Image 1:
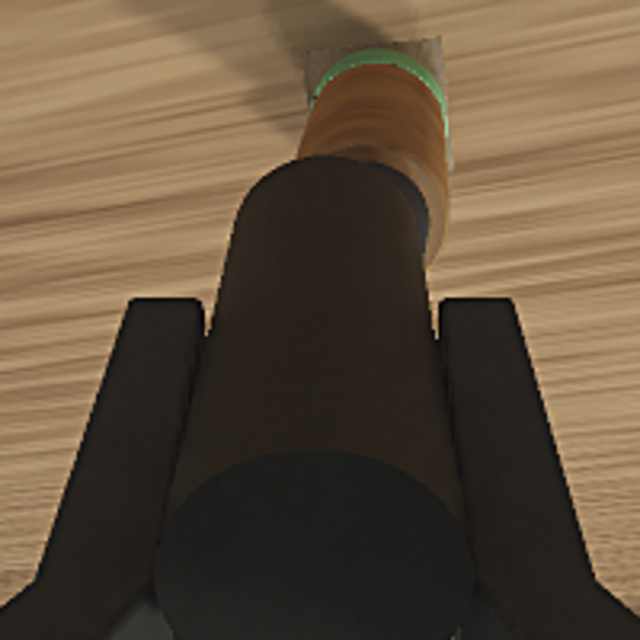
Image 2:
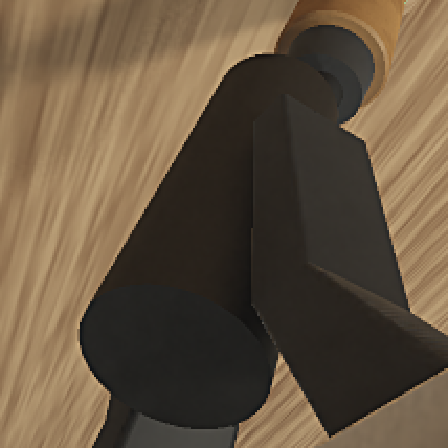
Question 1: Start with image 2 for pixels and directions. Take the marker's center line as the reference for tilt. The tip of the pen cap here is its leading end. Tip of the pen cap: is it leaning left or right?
Left.
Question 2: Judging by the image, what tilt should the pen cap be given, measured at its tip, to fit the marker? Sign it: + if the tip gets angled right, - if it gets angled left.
2°
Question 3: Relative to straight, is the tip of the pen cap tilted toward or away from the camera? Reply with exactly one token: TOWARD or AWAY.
AWAY
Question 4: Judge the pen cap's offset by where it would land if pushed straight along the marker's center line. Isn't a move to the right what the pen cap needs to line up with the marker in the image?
Yes
